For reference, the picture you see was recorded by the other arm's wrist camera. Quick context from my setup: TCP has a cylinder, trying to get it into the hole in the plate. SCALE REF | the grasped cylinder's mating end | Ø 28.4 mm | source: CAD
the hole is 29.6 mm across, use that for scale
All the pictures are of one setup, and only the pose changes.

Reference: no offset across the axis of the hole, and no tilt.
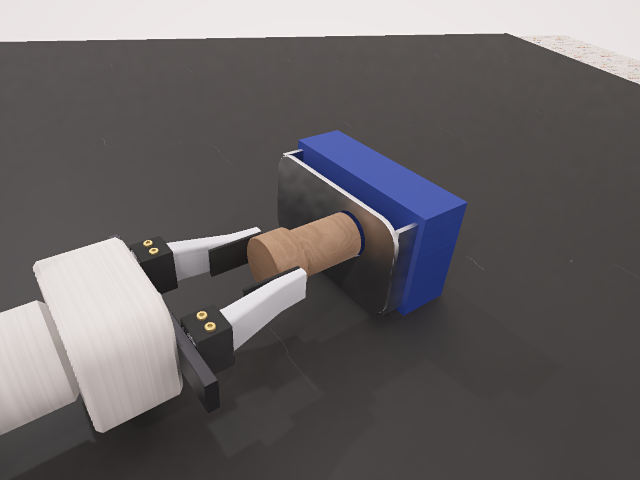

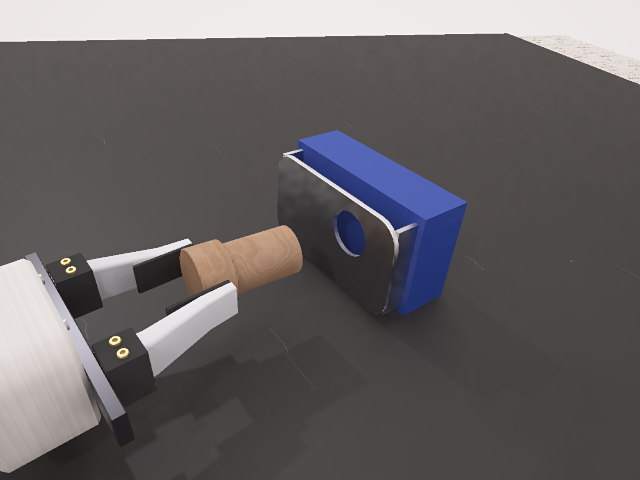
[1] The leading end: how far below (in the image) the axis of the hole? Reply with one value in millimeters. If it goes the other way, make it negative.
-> -4.3
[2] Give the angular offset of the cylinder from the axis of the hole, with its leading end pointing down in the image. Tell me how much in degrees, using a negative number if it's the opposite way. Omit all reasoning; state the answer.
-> 3
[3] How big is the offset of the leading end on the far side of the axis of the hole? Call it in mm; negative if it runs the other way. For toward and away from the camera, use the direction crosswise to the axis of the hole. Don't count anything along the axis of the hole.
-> 4.1
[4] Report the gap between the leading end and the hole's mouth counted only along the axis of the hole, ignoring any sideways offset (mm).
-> 39.8 mm

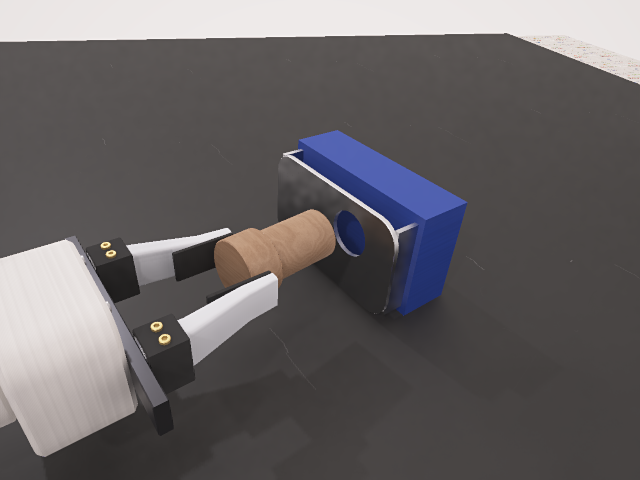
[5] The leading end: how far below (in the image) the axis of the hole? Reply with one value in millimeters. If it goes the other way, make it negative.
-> -6.9
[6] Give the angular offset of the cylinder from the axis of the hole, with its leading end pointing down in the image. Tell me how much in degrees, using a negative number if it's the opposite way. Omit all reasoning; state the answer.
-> -3
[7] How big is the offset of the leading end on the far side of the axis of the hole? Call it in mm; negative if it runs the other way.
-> -6.3
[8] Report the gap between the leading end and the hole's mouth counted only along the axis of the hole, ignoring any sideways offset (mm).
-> 24.3 mm

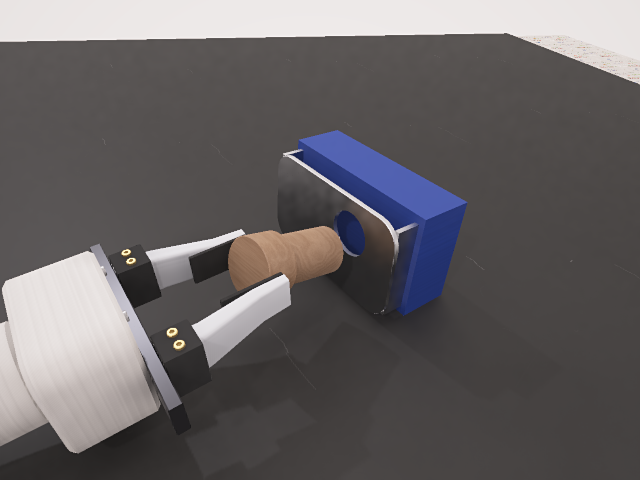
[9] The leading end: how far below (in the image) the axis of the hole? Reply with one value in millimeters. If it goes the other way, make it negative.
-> 3.6
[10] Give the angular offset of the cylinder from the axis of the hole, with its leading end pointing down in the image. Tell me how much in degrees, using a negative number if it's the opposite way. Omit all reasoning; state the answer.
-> 6
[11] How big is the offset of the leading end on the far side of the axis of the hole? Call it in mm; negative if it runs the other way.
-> 4.6
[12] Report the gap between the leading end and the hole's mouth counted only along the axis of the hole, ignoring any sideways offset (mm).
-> 17.1 mm

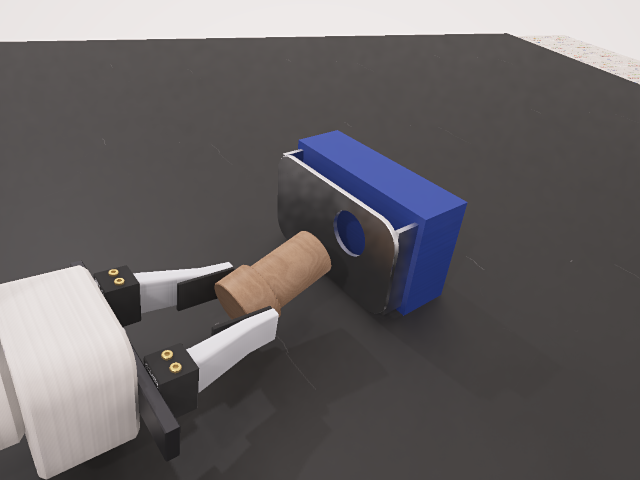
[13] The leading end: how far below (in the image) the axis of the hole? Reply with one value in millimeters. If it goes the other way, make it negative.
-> 2.3
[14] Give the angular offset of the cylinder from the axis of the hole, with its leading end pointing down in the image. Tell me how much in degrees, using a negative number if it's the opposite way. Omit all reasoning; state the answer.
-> -13
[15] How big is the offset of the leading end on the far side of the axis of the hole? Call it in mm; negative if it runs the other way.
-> 1.9
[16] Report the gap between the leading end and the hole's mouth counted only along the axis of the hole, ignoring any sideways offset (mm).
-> 26.4 mm

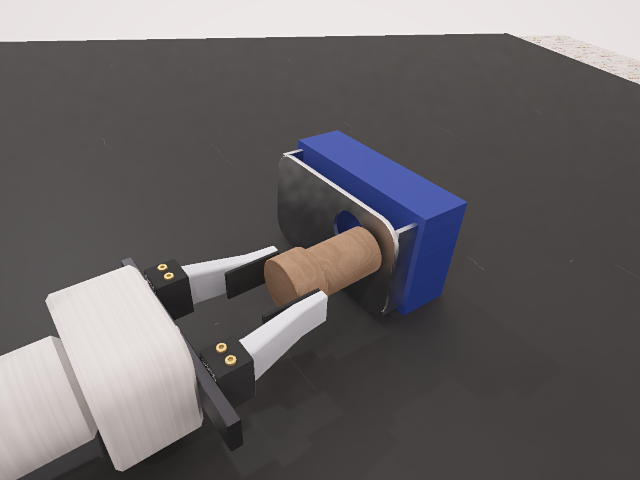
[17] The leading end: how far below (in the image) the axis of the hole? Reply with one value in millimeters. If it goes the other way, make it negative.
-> 12.3
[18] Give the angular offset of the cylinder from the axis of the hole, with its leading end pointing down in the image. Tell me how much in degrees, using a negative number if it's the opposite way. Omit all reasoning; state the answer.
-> -2
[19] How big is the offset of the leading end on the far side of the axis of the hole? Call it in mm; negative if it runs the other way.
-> -11.7
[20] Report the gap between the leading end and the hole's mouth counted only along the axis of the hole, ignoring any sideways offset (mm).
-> 2.2 mm
